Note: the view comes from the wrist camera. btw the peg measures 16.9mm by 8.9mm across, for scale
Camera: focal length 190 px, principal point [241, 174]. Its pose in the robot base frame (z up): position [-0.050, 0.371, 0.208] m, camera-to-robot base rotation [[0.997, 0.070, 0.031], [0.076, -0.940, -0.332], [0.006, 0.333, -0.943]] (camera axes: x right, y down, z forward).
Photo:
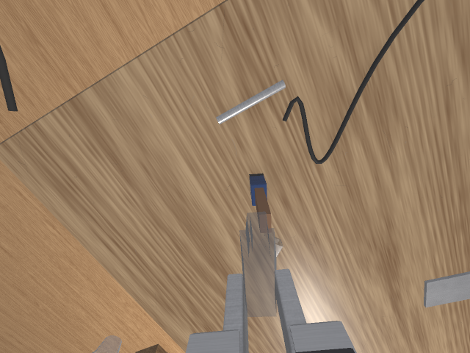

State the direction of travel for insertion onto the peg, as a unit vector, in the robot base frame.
[0.00, 0.00, -1.00]
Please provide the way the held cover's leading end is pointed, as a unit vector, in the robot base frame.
[0.07, -0.05, -1.00]
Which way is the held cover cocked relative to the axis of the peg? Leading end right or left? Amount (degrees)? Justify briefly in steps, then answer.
Leading end at [257, 225]
50 mm back along its center line: [259, 277]
If it were straight, that would be at [266, 281]
The difference has a component of 5.5 px left
At about 1.94 px/mm, that's 5.5 / 1.94 = 2.8 mm
Its rear end leans asin(2.8 / 50) = 3° that way, so its leading end points right
So: 3° right
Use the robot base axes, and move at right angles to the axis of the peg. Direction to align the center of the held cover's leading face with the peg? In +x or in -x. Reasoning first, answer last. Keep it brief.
Move right ≈ 6.3 mm, along [0.96, 0.27, 0.00]
Move away from the camera ≈ 0.8 mm, along [0.27, -0.96, 0.00]
x: 6.3 × 0.96 + 0.8 × 0.27 = 6.3 mm
So: +x
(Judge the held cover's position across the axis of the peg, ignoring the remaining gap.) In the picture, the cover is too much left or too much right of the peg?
Too much left
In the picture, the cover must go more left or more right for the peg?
More right
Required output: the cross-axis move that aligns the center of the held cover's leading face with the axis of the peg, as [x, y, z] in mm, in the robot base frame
[6.3, 0.9, 0.0]
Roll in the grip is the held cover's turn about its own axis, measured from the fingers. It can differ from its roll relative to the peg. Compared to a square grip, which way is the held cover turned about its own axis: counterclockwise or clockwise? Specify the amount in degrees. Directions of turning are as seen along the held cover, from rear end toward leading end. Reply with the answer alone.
0°
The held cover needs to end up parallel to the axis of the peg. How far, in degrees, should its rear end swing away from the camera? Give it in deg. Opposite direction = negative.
4
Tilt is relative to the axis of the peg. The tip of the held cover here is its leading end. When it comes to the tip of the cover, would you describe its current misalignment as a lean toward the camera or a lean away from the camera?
Away
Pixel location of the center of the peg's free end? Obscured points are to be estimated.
[265, 223]
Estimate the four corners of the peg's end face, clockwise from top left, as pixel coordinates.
[259, 214], [271, 213], [271, 232], [260, 233]
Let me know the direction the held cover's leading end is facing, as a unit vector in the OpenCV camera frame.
[0.06, -0.28, 0.96]
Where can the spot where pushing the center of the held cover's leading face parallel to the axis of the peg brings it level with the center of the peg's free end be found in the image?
[257, 224]
